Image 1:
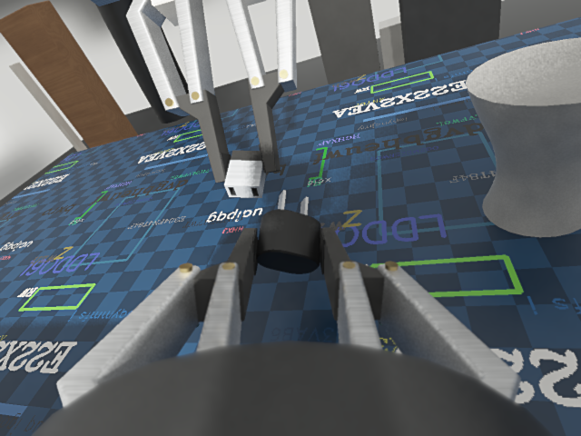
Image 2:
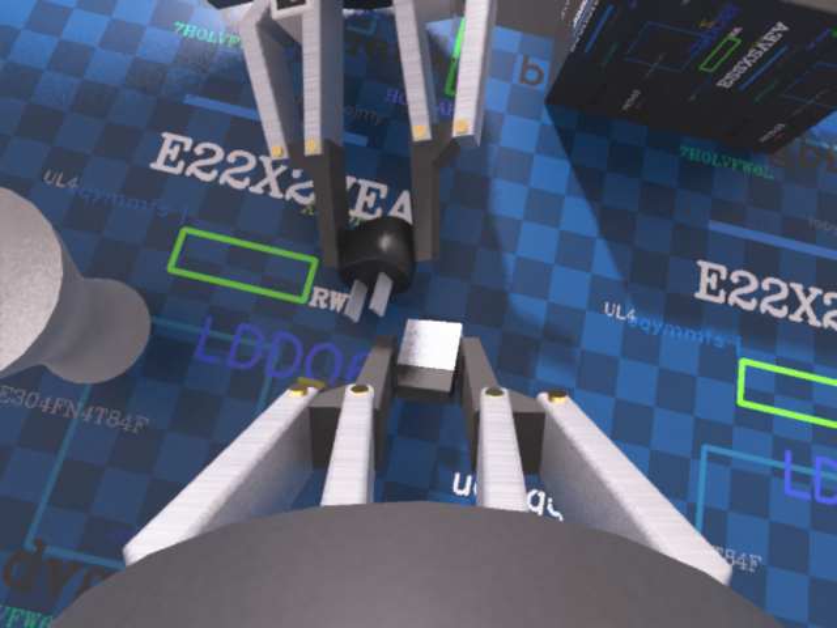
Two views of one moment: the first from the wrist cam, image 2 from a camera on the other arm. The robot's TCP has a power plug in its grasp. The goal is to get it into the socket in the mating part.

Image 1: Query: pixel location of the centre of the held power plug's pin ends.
(293, 196)
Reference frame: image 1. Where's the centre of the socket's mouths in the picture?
(243, 191)
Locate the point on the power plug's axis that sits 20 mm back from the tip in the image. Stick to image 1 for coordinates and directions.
(290, 228)
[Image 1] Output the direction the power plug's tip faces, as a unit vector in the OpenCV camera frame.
[0.09, -0.86, 0.51]
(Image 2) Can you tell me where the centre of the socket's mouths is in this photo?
(436, 330)
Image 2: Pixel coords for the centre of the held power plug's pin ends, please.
(363, 315)
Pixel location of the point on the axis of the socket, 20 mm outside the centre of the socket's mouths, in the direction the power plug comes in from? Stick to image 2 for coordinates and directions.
(445, 285)
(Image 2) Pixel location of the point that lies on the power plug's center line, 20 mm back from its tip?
(376, 273)
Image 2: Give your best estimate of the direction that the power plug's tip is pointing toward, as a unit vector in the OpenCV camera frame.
[-0.19, 0.83, -0.52]
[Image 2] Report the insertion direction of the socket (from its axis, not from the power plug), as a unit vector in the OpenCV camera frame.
[-0.20, 0.83, -0.52]
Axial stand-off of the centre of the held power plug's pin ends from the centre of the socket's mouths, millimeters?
3 mm
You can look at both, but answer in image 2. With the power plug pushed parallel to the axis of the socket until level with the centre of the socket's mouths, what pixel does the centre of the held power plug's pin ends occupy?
(361, 321)
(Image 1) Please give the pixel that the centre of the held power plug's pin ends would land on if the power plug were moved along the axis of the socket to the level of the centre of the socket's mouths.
(294, 192)
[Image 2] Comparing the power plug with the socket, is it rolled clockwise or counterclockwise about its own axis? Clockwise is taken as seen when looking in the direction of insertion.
clockwise
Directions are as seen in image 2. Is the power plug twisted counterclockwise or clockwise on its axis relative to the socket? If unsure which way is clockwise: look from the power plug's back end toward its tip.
clockwise
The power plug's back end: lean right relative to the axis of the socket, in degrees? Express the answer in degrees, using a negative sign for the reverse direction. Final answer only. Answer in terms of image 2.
0
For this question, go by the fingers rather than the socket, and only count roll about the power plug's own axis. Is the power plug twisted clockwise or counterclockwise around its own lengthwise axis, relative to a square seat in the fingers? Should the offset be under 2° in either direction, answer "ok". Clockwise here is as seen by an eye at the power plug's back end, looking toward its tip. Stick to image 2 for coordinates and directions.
clockwise
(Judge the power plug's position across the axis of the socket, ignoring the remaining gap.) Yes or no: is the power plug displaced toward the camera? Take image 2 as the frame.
No
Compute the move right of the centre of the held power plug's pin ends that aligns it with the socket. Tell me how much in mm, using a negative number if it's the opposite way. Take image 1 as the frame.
-27
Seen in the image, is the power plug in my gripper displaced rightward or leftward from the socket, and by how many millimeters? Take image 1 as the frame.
Rightward, 27 mm
